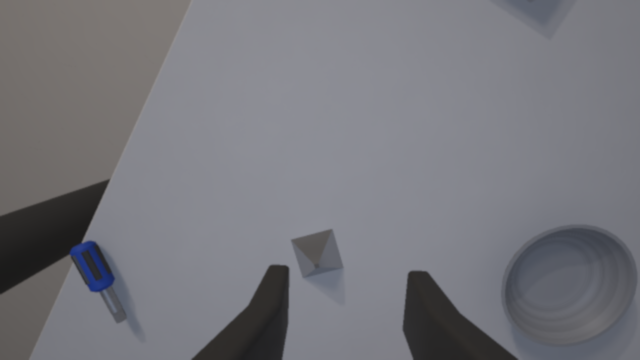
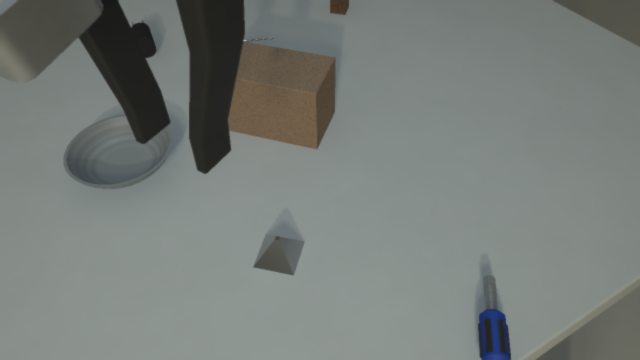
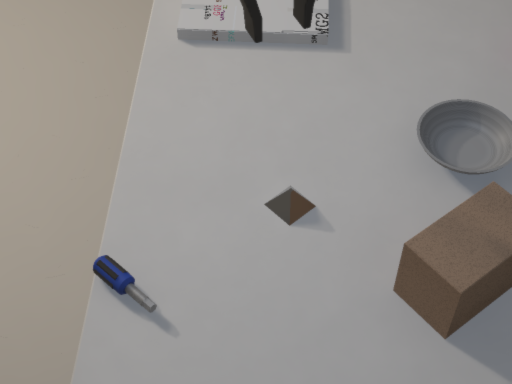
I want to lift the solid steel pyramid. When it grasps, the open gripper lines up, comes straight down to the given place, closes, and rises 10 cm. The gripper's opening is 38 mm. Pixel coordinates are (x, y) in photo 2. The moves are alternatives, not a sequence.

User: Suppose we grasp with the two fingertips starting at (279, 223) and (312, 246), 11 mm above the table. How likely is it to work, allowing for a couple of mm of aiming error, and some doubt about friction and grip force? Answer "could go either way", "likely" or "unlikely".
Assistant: unlikely

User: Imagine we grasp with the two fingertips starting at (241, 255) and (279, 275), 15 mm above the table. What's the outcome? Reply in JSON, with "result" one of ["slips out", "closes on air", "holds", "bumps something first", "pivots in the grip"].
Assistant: {"result": "closes on air"}
